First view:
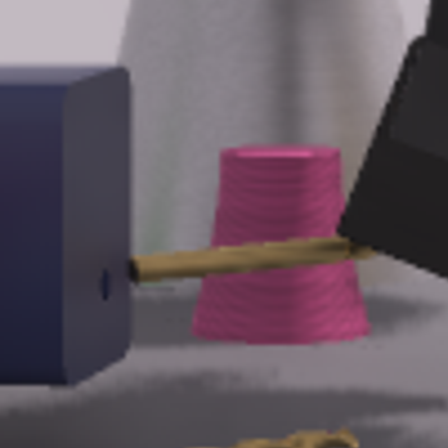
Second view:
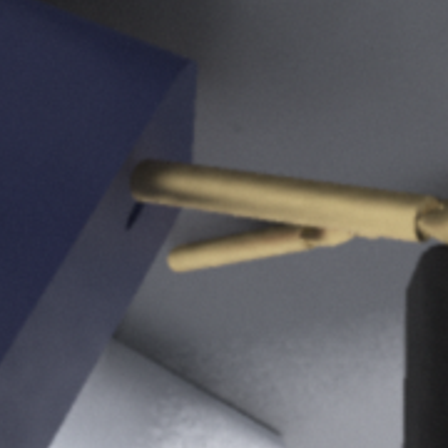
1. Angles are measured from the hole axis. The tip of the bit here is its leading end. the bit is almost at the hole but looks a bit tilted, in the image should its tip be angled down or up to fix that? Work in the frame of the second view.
its tip should be angled up.

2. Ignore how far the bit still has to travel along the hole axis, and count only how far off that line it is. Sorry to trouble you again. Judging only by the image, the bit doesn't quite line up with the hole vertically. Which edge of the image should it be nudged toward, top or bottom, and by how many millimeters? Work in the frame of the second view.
Bottom, 2.3 mm

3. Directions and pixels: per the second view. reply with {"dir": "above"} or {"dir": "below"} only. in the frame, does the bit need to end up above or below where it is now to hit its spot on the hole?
{"dir": "below"}

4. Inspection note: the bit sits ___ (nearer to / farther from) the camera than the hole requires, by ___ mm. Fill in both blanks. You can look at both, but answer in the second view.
Nearer to, 7.9 mm

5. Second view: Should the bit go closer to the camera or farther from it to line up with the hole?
Farther

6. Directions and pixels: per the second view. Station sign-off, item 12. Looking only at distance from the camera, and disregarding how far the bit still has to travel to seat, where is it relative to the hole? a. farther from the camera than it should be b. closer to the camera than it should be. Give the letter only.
b

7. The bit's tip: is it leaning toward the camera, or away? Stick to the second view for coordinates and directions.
away

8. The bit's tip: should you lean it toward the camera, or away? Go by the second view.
toward

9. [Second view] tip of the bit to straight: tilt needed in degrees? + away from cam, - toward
-32.7°
